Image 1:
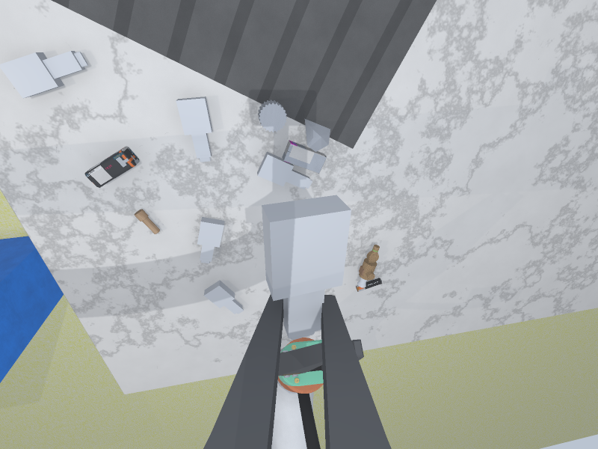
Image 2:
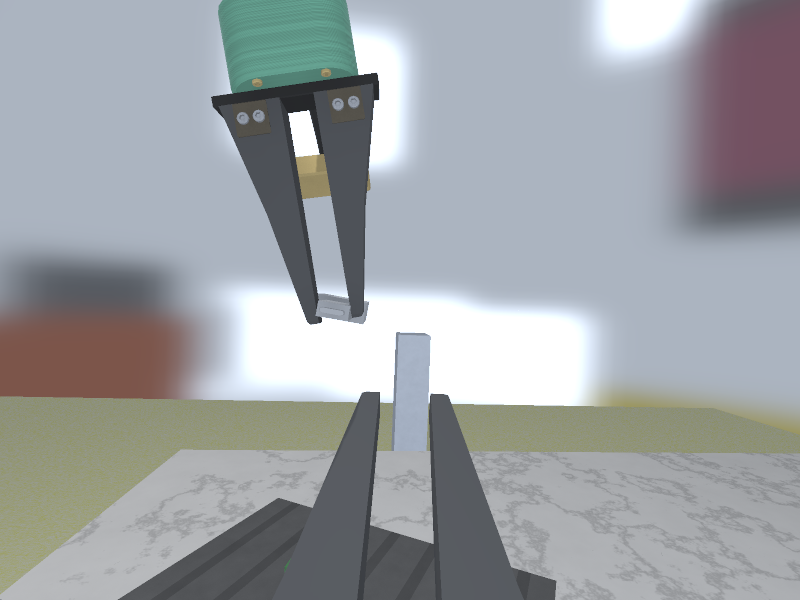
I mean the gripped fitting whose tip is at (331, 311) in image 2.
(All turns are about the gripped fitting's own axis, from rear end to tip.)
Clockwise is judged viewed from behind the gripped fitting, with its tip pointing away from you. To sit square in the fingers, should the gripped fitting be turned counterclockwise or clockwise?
Clockwise

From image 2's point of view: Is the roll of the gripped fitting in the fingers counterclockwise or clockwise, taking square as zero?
Clockwise
